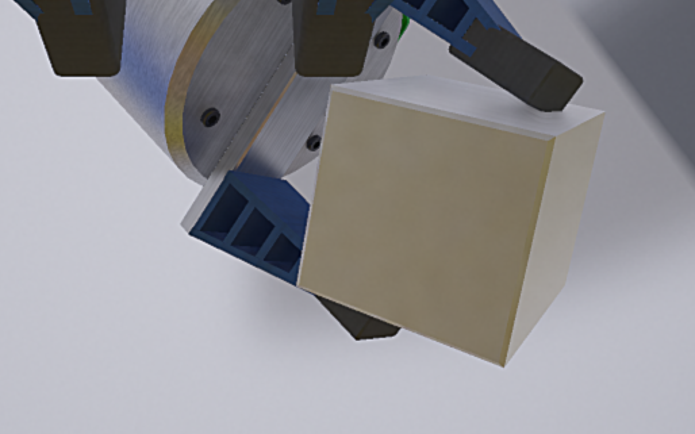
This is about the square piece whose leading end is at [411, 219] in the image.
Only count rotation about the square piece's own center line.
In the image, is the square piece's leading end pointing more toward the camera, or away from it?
toward
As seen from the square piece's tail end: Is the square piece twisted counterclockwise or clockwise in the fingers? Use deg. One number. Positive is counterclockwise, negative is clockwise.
-21.7
